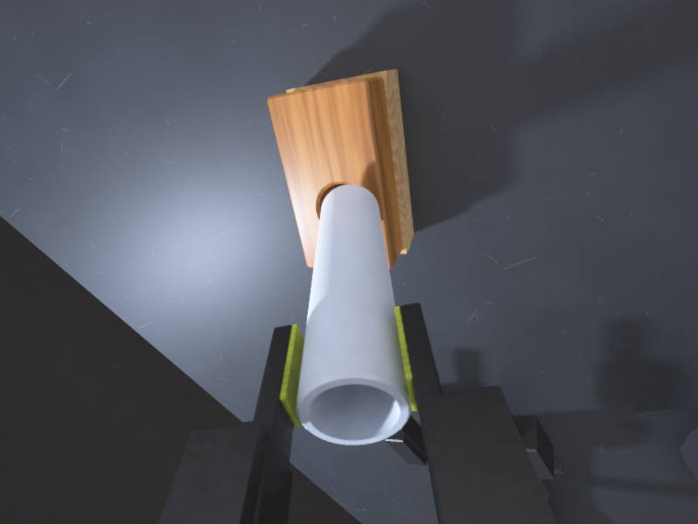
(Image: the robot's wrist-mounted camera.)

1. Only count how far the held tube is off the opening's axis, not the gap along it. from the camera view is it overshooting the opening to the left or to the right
to the right
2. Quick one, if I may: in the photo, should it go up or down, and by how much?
Down, 5.4 mm
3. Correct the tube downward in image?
Yes
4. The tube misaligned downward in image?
No
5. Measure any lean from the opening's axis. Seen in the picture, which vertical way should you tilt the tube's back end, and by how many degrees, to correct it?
Up, 4°
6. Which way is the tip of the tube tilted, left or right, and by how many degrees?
Left, 21 degrees
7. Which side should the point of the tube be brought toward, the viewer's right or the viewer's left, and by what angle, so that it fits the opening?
The viewer's right, 21°
